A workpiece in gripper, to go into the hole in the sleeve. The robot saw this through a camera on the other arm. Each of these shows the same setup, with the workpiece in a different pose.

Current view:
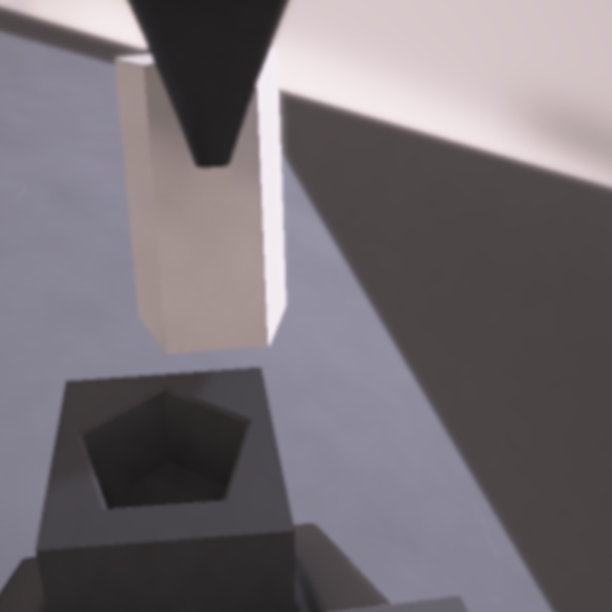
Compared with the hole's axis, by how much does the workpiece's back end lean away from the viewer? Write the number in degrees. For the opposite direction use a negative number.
9.0

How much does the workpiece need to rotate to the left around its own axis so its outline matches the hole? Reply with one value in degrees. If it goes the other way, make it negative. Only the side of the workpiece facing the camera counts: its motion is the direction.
0.1

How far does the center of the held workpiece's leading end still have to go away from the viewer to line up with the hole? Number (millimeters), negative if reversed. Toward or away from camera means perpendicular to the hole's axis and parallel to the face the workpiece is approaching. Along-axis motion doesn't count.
-18

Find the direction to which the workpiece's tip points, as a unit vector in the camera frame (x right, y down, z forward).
[0.06, 0.96, 0.27]

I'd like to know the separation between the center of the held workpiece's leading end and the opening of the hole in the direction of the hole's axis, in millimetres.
9 mm

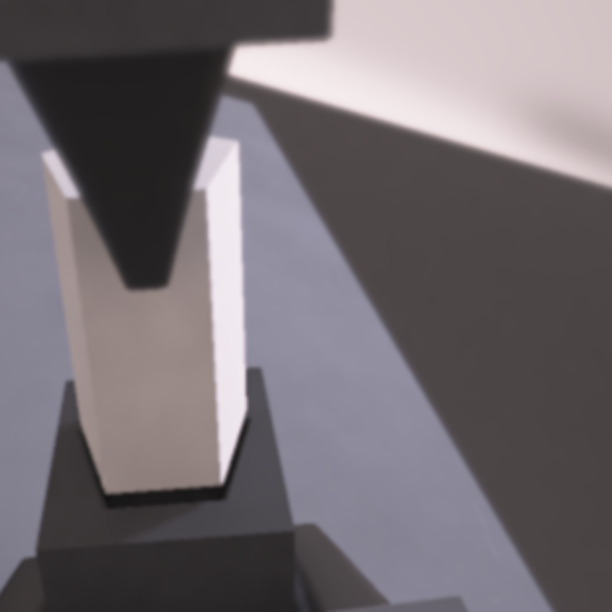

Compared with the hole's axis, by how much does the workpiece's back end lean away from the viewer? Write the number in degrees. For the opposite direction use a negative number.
0.0

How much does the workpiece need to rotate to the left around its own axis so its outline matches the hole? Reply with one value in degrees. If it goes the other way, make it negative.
0.0

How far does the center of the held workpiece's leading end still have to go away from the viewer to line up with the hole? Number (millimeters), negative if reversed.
0

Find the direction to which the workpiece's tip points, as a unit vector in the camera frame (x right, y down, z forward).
[0.05, 0.91, 0.42]

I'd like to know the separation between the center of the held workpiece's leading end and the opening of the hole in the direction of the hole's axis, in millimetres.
2 mm

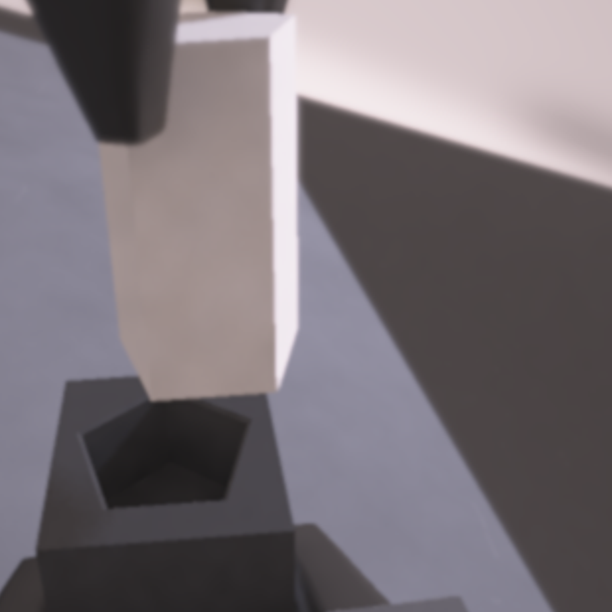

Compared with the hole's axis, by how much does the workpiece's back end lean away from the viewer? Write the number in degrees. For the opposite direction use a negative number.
2.8

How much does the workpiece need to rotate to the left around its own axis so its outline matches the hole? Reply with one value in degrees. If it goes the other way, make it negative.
-0.7

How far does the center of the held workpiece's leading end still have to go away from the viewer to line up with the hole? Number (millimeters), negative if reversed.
2

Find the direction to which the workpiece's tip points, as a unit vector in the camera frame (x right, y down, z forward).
[0.05, 0.93, 0.38]

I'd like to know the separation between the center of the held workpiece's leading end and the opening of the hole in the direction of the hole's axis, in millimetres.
18 mm

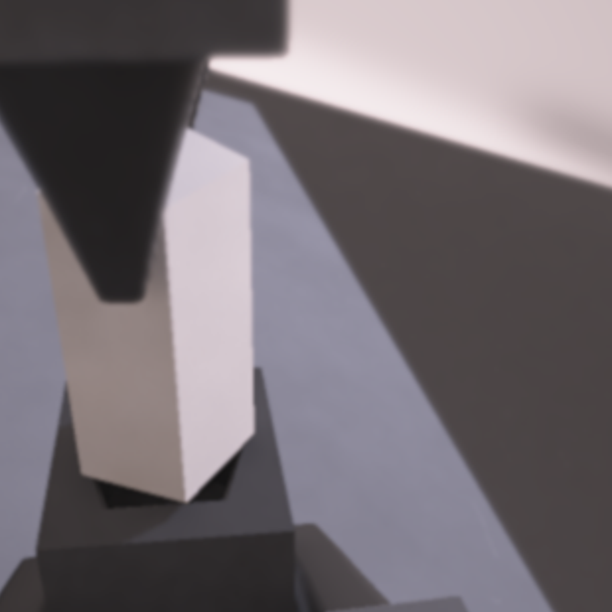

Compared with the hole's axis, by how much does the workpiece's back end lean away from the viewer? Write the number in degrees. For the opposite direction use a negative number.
-2.4

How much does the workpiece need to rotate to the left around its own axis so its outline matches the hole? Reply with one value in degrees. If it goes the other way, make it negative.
-23.5

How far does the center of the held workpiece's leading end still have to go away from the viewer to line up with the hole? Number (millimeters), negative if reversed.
0

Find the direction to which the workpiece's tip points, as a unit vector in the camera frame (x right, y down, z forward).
[0.05, 0.89, 0.46]

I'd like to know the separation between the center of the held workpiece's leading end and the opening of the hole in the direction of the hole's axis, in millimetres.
2 mm

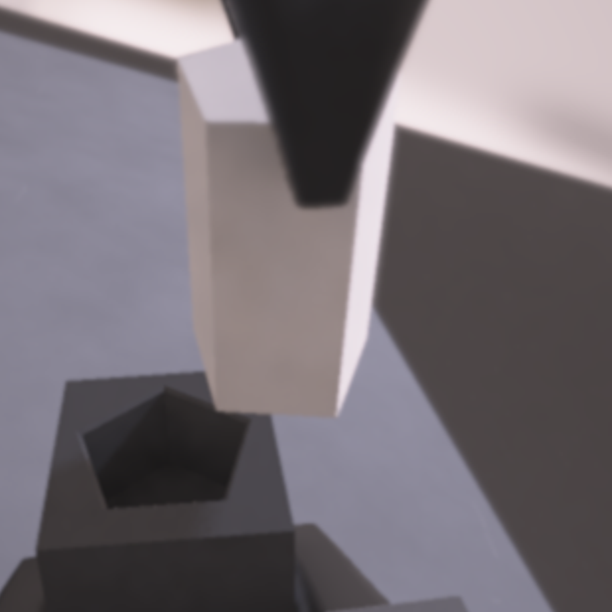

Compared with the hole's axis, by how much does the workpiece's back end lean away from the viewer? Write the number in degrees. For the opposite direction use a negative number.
-11.2

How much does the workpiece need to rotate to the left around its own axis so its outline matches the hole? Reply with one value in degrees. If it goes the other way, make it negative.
-9.6

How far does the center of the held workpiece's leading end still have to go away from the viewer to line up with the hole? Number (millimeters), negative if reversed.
-1

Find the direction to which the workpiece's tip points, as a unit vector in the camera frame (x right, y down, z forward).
[0.04, 0.81, 0.59]

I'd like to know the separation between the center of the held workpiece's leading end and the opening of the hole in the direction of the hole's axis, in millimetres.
14 mm

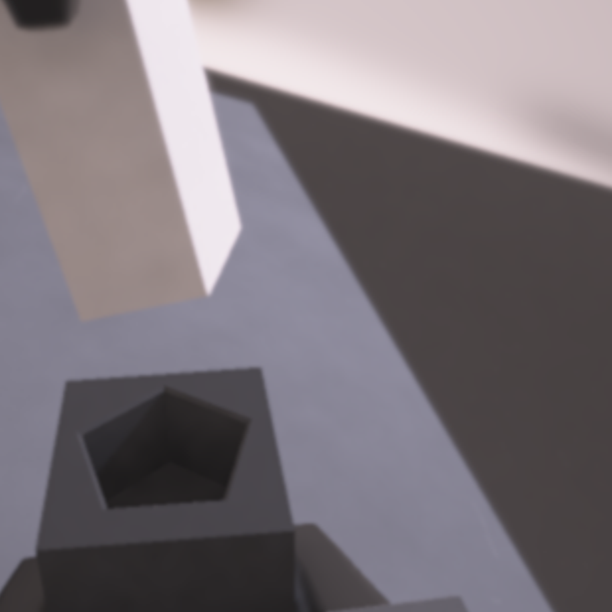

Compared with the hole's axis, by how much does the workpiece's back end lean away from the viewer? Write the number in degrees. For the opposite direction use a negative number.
-1.3

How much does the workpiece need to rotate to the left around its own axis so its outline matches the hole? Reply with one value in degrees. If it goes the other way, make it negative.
-2.4

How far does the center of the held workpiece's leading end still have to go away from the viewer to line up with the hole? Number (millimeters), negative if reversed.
0

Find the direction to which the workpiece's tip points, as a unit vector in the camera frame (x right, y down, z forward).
[0.23, 0.87, 0.45]

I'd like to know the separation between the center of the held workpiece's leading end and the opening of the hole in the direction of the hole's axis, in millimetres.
30 mm

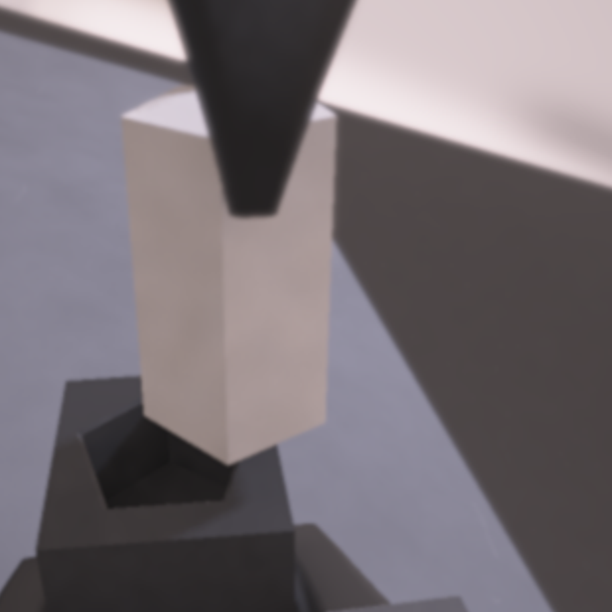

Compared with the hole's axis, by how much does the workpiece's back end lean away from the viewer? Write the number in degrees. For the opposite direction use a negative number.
1.9

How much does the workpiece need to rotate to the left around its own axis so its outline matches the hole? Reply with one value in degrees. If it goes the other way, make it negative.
26.7

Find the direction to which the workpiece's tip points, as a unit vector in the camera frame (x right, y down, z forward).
[0.04, 0.92, 0.39]

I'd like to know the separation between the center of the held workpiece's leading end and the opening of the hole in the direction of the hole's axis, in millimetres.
8 mm

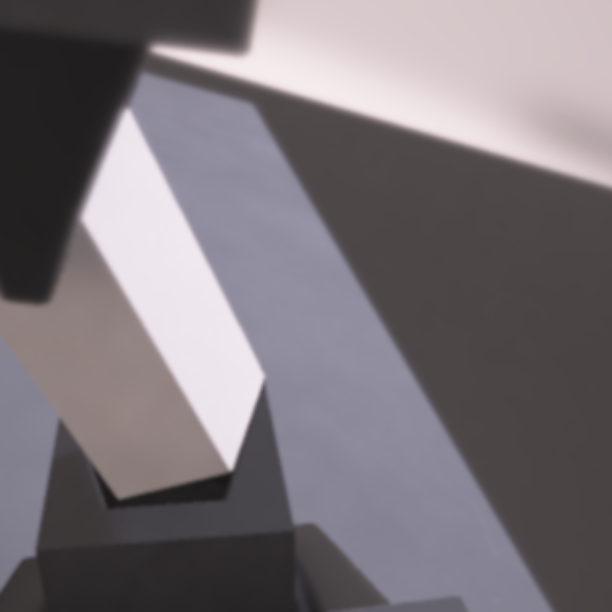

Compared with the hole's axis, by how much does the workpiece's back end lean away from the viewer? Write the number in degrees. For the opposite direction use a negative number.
-3.8

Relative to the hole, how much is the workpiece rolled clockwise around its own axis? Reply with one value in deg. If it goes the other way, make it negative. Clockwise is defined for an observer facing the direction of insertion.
6.9

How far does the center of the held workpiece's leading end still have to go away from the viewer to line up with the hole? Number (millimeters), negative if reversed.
5

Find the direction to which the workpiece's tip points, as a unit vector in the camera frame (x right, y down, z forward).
[0.39, 0.79, 0.47]

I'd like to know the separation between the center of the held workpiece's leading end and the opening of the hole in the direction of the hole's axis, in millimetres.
8 mm
